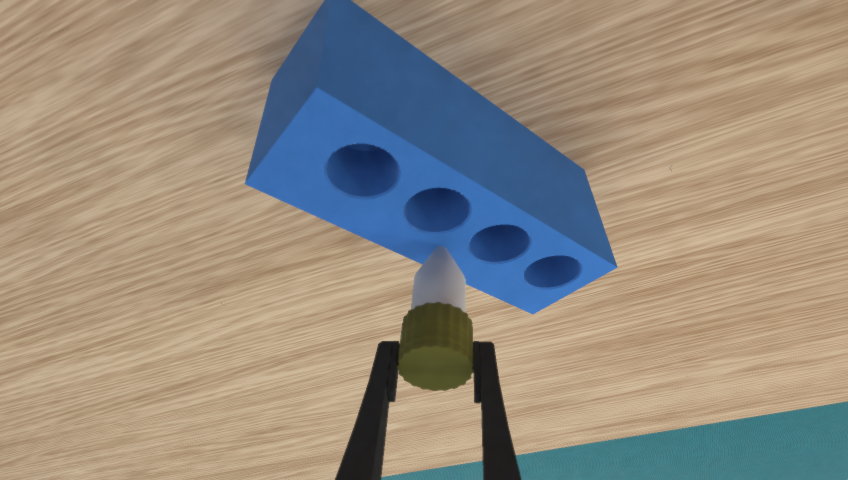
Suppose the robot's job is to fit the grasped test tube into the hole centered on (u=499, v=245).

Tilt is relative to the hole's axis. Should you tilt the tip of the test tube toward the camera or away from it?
toward

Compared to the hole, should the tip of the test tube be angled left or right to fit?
Left.

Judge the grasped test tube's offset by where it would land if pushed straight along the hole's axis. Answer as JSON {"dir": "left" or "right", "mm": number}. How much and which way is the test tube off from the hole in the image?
{"dir": "left", "mm": 17}

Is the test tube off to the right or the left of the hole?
It's off to the left.

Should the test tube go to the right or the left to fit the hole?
It should go to the right.
